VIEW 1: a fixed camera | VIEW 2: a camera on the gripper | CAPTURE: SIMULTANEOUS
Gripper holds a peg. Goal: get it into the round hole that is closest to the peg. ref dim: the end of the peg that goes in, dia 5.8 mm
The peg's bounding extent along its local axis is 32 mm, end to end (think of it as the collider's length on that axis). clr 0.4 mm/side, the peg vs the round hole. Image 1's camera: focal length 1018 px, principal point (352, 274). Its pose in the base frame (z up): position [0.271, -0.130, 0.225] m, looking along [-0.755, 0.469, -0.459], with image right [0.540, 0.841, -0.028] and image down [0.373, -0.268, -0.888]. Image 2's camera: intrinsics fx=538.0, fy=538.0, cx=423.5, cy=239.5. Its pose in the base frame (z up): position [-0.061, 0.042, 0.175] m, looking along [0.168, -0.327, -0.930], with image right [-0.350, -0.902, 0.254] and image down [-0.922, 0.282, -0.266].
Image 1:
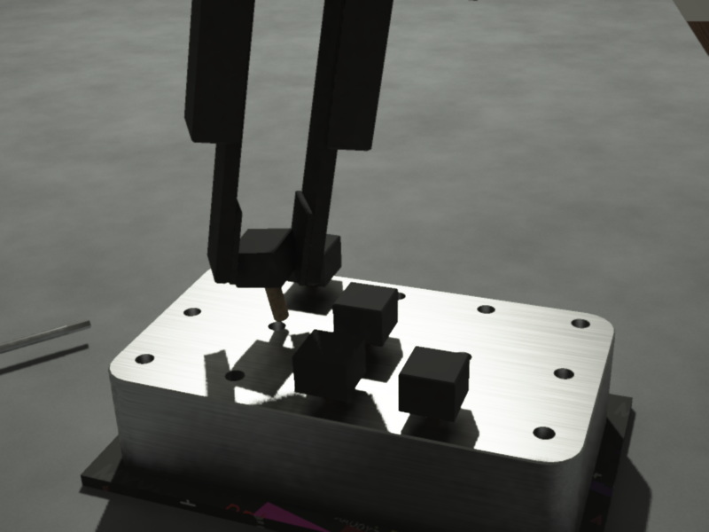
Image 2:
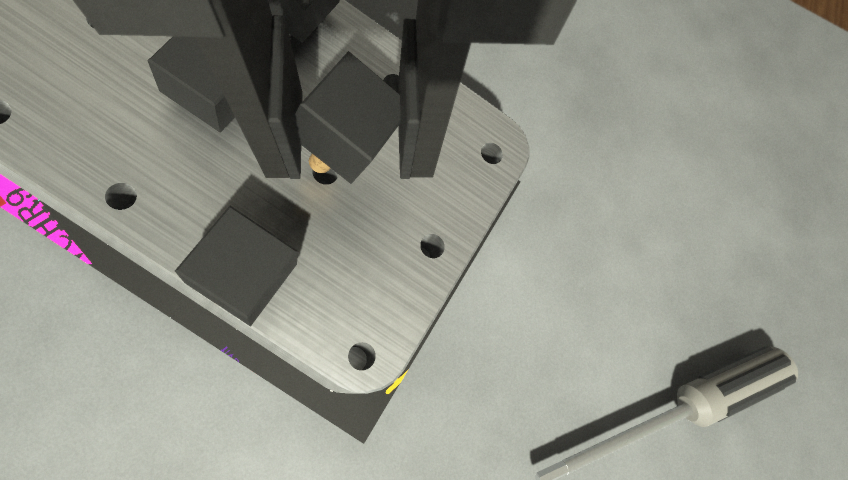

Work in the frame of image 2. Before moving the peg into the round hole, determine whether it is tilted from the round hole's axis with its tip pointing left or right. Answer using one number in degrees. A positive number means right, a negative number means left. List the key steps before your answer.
Tip at (319, 163)
30 mm back along its center line: (357, 108)
If it were straight, that would be at (330, 104)
The difference has a component of 27.4 px right
At about 4.95 px/mm, that's 27.4 / 4.95 = 5.5 mm
Its back end leans asin(5.5 / 30) = 11° that way, so its tip points left
Answer: -11
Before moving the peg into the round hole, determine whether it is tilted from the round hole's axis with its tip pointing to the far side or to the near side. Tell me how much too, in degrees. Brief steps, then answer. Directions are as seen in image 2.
Tip at (319, 163)
30 mm back along its center line: (357, 108)
If it were straight, that would be at (330, 104)
The difference has a component of 3.9 px to the far side
At about 4.3 px/mm, that's 3.9 / 4.3 = 0.9 mm
Its back end leans asin(0.9 / 30) = 2° that way, so its tip points to the near side
Answer: Near side, 2°
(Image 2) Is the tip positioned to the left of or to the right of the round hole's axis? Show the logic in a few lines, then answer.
Tip at (319, 163), round hole at (325, 172)
Gap along the axis ≈ 3.5 mm
Pushed straight in, it lands at (318, 168)
Its miss has a component of 7.7 px left
Scale that way ≈ 3.9 px/mm
Offset = 7.7 / 3.9 = 2.0 mm
Answer: Left
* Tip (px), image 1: (281, 318)
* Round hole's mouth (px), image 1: (276, 326)
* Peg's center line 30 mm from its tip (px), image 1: (260, 245)
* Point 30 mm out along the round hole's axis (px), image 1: (271, 250)
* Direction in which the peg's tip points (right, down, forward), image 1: [0.21, 0.85, 0.49]
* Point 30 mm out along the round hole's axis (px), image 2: (337, 118)
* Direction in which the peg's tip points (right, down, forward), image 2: [-0.43, 0.25, 0.87]
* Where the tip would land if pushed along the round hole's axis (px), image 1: (282, 326)
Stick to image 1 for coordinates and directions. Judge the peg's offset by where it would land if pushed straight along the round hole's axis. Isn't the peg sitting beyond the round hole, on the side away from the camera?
No
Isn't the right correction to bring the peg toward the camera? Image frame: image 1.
No
